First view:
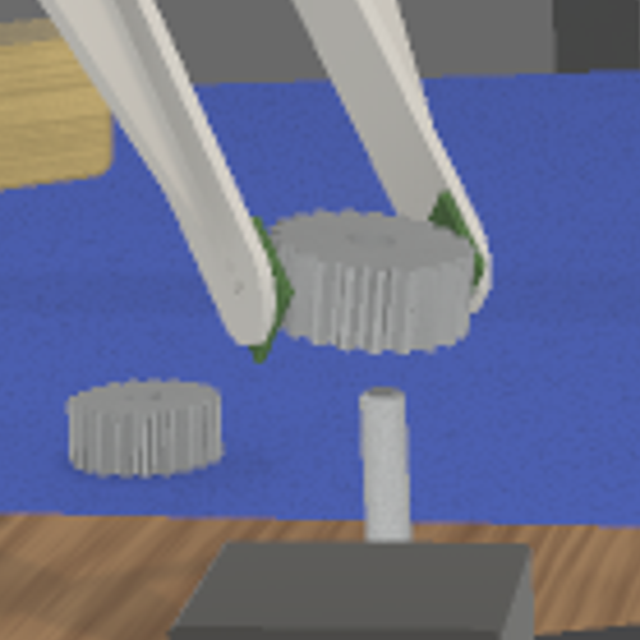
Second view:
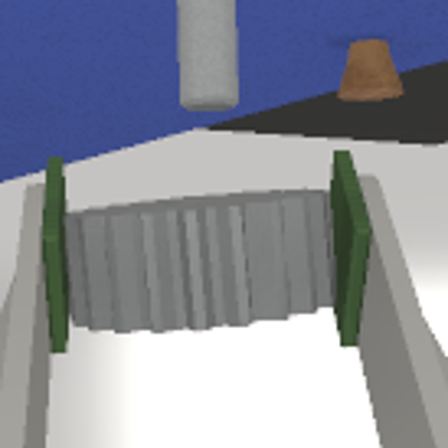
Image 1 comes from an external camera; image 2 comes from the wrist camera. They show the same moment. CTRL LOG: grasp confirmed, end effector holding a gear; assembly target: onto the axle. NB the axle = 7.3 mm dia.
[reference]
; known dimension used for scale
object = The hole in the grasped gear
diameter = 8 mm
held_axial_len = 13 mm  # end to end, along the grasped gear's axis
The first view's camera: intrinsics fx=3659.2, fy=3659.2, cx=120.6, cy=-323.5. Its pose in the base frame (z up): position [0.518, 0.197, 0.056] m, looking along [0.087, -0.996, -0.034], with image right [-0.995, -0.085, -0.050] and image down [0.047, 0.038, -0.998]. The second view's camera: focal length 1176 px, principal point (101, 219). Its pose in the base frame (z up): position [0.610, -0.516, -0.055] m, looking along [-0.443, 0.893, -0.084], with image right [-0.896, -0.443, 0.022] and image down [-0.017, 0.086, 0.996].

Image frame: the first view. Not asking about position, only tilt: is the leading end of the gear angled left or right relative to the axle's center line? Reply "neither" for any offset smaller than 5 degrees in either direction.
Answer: left
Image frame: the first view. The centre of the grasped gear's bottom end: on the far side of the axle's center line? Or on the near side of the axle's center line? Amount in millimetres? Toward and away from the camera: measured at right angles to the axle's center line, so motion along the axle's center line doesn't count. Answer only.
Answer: near side, 1.0 mm
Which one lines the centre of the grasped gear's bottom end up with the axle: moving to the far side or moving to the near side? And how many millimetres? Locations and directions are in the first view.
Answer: far side, 1.0 mm
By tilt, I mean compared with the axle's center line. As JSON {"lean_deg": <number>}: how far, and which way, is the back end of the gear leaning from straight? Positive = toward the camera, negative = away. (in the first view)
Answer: {"lean_deg": 6}
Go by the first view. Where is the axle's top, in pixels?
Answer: (382, 391)
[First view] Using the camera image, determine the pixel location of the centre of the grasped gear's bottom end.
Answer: (365, 320)
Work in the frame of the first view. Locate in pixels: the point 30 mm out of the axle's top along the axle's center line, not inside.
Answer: (373, 207)
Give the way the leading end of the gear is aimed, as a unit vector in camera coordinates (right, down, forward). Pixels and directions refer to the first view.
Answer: [-0.07, 0.99, 0.14]
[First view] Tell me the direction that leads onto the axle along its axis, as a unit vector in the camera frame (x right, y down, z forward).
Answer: [0.05, 1.00, 0.03]
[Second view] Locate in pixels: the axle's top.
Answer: (209, 107)
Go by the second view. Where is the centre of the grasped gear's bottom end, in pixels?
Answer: (193, 202)
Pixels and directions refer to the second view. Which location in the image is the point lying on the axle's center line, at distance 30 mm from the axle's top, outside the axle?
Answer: (216, 348)
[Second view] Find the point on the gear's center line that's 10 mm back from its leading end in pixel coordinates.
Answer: (200, 281)
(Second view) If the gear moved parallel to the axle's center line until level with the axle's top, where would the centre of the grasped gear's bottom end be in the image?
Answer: (190, 107)
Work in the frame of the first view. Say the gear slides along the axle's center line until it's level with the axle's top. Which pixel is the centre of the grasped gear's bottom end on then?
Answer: (368, 393)
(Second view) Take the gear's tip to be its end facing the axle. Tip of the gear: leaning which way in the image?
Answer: Left
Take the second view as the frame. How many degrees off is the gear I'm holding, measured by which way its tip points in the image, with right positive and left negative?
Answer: -3°
